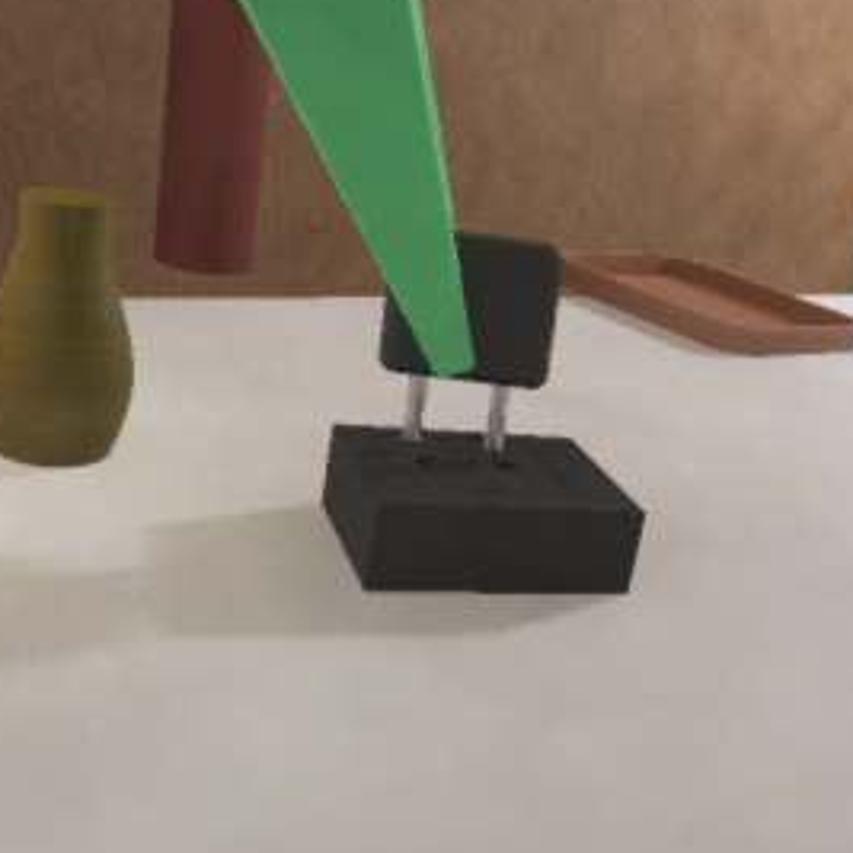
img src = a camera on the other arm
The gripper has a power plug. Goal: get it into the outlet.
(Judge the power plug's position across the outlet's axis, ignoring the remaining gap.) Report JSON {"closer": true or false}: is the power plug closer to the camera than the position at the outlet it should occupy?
{"closer": false}

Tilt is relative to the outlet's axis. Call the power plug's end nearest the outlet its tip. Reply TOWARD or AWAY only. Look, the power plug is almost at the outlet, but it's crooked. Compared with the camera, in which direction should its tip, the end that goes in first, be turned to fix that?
AWAY

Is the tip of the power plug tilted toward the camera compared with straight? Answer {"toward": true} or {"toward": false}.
{"toward": true}

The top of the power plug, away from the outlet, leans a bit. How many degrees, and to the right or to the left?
2° to the left

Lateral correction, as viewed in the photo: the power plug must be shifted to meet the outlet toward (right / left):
Right

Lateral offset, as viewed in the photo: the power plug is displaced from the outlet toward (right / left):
Left

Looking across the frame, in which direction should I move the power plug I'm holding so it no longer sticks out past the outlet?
To the right.
